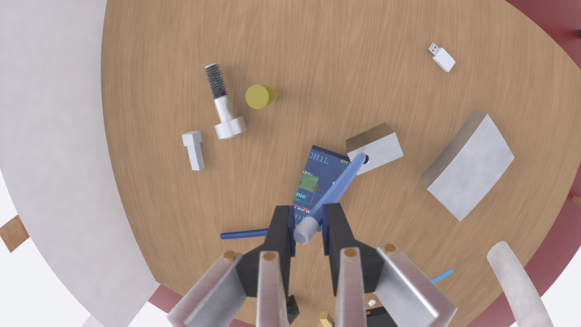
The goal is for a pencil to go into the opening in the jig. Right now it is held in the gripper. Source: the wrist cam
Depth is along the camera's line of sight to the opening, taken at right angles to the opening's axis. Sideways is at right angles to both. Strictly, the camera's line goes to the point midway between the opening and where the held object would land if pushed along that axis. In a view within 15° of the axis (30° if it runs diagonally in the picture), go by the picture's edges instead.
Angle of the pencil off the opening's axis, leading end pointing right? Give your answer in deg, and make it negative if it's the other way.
18
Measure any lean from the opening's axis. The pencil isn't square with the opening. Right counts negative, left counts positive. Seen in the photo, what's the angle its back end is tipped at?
18°
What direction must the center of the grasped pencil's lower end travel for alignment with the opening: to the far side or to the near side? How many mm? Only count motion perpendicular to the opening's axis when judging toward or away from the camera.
Far side, 8 mm
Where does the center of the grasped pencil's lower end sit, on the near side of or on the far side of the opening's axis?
Near side
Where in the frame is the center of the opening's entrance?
[364, 159]
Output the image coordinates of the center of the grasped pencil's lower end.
[365, 152]
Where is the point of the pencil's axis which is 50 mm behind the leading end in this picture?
[350, 172]
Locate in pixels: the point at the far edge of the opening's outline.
[365, 164]
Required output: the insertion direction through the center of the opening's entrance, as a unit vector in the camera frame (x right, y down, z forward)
[0.22, -0.37, 0.90]
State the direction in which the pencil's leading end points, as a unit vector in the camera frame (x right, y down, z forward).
[0.53, -0.36, 0.77]
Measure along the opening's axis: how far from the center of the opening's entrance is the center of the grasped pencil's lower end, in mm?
Unclear from this far: roughly 0 to 6 mm. A closer look would settle it.
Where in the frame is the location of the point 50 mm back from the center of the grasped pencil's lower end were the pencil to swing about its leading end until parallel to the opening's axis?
[372, 173]
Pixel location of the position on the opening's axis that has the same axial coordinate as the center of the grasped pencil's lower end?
[364, 160]
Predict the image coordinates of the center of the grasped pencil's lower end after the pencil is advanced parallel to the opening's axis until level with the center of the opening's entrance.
[364, 151]
